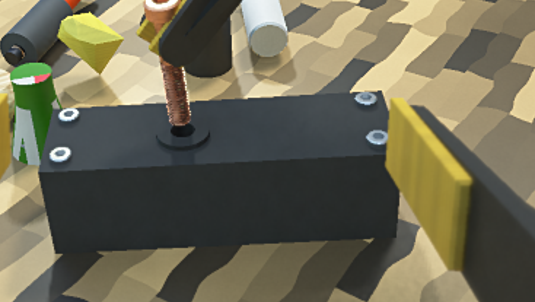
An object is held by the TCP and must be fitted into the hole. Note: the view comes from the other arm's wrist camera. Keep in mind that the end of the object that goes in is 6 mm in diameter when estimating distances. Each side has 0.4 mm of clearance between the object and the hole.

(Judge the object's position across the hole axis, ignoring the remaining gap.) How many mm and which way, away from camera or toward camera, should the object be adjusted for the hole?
2.0 mm toward the camera.

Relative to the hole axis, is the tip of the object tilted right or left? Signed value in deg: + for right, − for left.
3

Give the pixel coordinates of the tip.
(180, 119)

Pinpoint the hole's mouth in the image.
(182, 130)

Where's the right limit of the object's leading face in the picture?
(190, 118)

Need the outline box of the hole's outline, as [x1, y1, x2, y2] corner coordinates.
[170, 122, 195, 137]

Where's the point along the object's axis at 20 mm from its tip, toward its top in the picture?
(170, 59)

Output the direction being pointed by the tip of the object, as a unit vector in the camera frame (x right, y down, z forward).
[0.12, 0.82, 0.57]

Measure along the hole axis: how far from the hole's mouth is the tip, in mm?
2.0 mm

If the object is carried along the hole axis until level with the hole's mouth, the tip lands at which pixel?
(180, 125)

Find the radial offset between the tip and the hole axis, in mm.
2.0
